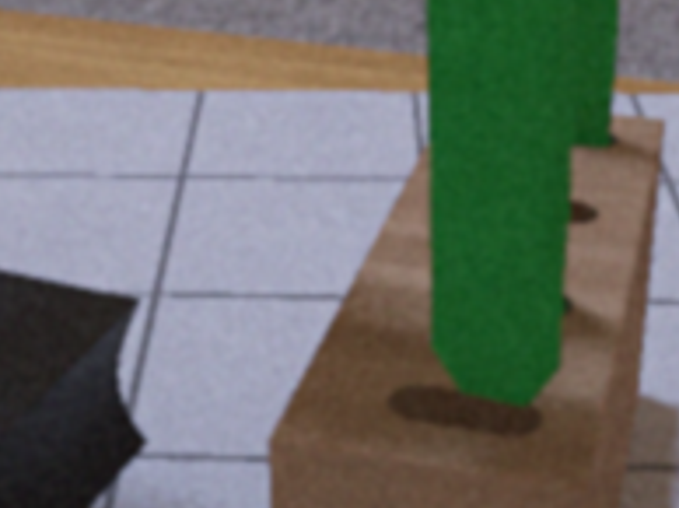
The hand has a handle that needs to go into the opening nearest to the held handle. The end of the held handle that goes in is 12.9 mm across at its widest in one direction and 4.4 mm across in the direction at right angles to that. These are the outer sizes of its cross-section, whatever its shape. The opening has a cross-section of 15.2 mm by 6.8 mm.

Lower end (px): [495, 392]
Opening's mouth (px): [464, 409]
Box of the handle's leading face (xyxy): [457, 379, 533, 405]
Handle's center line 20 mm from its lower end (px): [495, 199]
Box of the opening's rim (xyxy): [387, 384, 542, 436]
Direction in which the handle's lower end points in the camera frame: [0.06, 0.93, 0.36]
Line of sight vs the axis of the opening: 57°
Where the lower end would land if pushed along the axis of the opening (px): [493, 420]
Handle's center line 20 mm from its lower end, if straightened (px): [505, 204]

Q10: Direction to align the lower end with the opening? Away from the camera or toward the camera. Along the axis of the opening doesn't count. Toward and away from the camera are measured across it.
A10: Away

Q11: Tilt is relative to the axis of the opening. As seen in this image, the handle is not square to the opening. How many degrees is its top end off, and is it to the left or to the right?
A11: 3 degrees, to the left

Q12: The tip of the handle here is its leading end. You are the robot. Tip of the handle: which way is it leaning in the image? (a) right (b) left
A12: a

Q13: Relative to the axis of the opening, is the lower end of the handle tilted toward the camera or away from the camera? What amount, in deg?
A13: 3° toward

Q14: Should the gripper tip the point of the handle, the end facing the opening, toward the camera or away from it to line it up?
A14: Away from it

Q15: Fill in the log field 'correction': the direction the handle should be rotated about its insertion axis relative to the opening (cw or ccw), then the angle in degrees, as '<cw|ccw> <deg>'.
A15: ccw 14

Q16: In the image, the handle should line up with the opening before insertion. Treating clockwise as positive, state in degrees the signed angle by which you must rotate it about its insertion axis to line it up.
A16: -14°
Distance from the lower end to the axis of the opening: 3 mm
